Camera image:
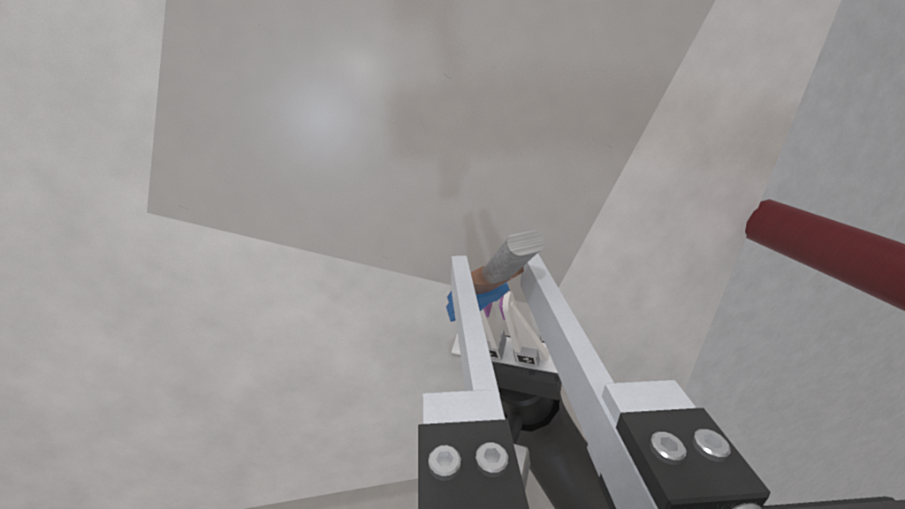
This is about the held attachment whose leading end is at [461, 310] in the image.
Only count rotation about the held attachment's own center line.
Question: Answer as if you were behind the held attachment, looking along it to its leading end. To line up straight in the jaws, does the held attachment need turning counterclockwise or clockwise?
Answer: clockwise
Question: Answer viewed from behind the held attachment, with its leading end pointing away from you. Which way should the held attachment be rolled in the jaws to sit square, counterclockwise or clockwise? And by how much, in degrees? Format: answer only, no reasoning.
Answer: 13.9° clockwise
